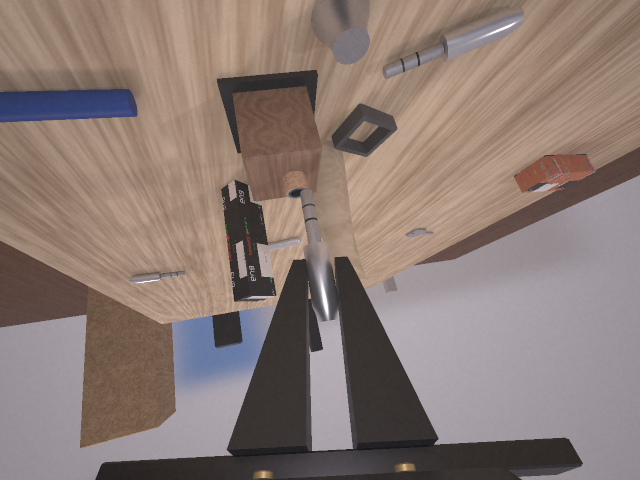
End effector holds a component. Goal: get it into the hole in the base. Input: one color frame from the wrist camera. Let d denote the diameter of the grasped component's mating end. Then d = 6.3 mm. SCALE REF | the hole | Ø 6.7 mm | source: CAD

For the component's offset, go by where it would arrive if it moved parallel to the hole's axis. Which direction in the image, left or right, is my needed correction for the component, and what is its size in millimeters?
Left, 4.4 mm
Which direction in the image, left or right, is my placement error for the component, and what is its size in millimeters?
Right, 4.4 mm
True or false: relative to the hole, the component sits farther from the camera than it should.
False
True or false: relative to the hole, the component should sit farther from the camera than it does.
True
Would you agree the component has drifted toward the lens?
Yes
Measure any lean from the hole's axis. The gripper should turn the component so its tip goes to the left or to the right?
So the tip goes to the left.
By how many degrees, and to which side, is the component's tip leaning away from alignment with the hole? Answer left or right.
2 degrees, right
